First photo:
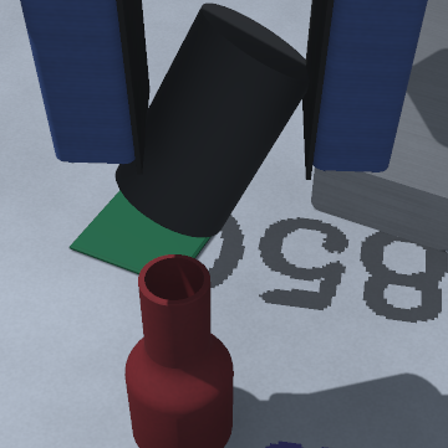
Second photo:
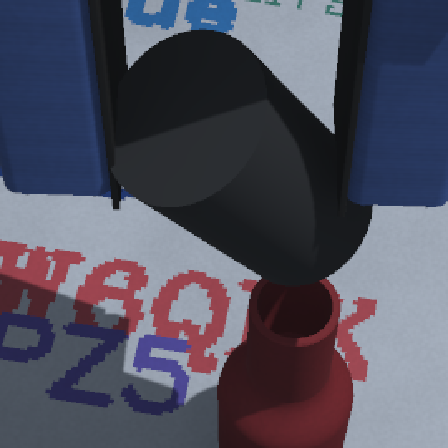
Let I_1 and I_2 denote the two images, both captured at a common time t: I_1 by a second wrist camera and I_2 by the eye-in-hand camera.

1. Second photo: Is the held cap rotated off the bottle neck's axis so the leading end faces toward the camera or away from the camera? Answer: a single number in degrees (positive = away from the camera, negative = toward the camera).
17
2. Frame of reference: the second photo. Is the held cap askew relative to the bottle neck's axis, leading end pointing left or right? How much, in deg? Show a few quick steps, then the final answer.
Leading end at x=303, y=213
20 mm back along its center line: x=215, y=143
If it were straight, that would be at x=315, y=89
The difference has a component of 94.5 px left
At about 10.63 px/mm, that's 94.5 / 10.63 = 8.9 mm
Its rear end leans asin(8.9 / 20) = 26° that way, so its leading end points right
Answer: right, 26°
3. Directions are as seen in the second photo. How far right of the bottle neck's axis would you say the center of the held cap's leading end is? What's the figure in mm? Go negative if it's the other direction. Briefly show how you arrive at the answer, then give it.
Leading end at x=303, y=213, bottle neck at x=294, y=305
Gap along the axis ≈ 17.5 mm
Pushed straight on, it lands at x=294, y=295
Its miss has a component of 1.3 px left
Scale that way ≈ 8.08 px/mm
Offset = 1.3 / 8.08 = 0.2 mm
Answer: -0.2
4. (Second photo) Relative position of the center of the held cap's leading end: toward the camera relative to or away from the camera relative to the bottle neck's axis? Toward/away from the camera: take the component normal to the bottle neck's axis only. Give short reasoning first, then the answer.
The second photo: leading end at x=303, y=213, bottle neck at x=294, y=305
The first photo: leading end at x=169, y=200, bottle neck at x=174, y=278
Let g be the gap along the axis, d the offset away from the second photo's camera, and s the offset to the right in the second photo
s ≈ -0.2 mm
In the second photo it looks 10.1 mm out along the axis: 0.51 g + 0.86 d = 10.1
In the first photo it looks 11.1 mm out along the axis: 0.69 g - 0.71 d + 0.13 s = 11.1
Solving: g = 17.5 mm, d = 1.4 mm
Answer: away
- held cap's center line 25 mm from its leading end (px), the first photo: x=256, y=47
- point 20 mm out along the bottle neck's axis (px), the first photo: x=168, y=180
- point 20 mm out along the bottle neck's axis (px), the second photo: x=304, y=210
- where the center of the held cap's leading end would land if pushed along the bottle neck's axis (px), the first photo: x=174, y=284
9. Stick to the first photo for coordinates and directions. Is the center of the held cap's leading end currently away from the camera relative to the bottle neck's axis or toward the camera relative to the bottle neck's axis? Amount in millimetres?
toward, 1.4 mm
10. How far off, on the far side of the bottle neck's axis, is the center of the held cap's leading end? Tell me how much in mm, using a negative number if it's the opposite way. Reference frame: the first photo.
-1.4
